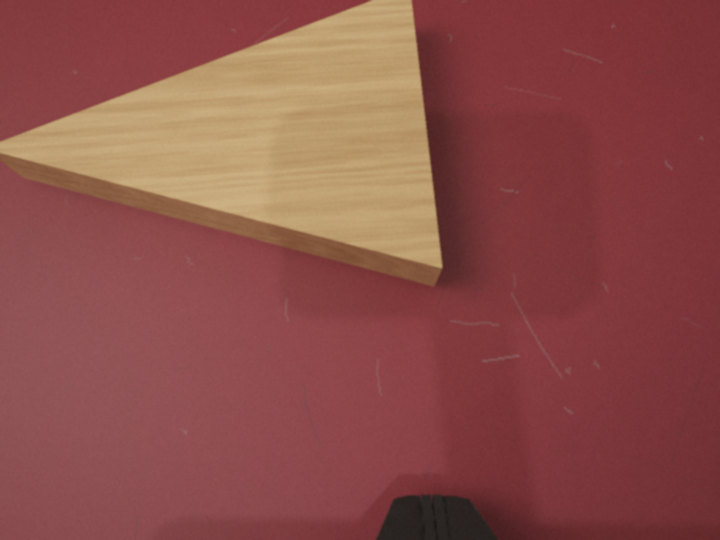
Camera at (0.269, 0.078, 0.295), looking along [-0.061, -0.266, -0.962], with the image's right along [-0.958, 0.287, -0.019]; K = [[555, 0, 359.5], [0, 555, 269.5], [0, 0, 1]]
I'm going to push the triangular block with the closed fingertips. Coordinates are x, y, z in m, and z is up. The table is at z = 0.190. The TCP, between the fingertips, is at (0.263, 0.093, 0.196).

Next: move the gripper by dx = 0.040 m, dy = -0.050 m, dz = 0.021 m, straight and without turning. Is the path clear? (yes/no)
yes

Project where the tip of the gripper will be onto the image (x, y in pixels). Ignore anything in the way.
(79, 258)

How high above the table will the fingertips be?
0.027 m
